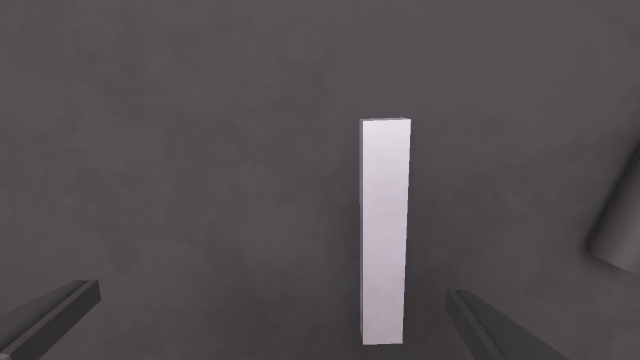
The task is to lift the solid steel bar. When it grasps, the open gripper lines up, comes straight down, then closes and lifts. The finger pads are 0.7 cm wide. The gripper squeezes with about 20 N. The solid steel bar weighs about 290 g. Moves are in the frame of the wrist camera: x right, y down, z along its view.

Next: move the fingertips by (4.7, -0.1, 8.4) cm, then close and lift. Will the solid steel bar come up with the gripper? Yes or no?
Yes
